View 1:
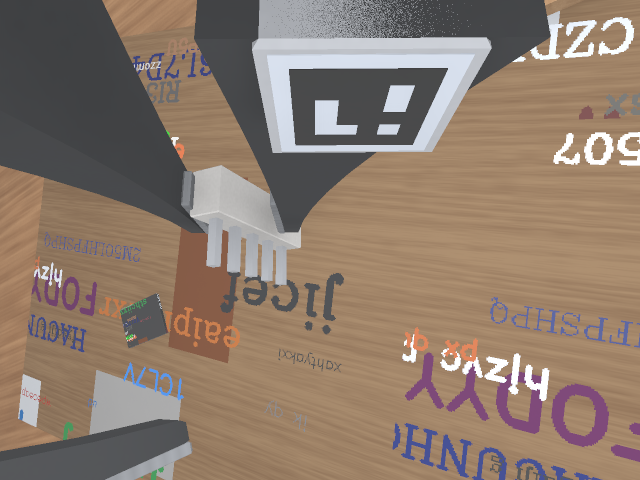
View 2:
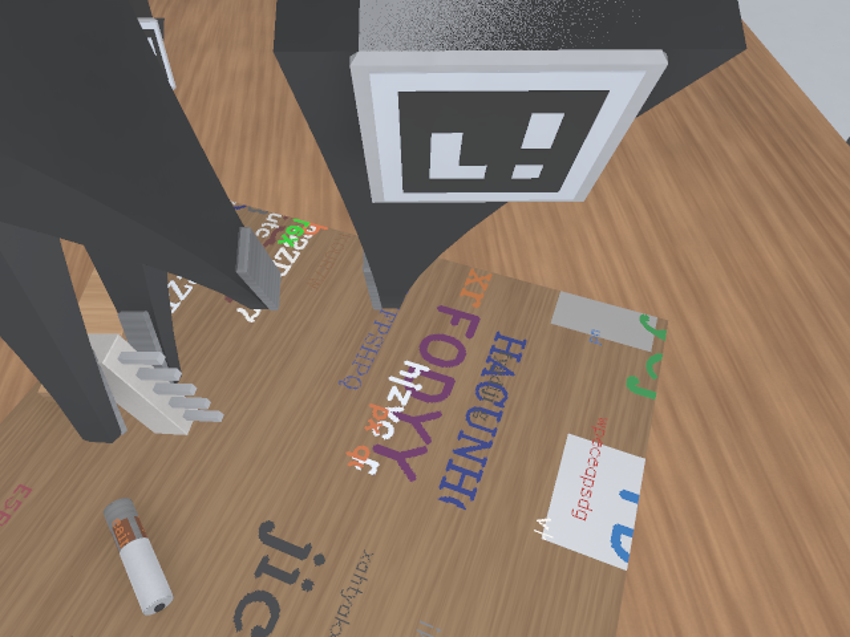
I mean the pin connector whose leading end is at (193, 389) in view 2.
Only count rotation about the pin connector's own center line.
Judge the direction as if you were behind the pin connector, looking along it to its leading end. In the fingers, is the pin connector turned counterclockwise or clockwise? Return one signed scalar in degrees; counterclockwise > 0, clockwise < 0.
-27
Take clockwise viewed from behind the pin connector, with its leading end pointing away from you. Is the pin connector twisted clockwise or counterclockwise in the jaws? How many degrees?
27 degrees clockwise
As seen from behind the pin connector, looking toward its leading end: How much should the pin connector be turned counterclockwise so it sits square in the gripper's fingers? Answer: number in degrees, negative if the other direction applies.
27
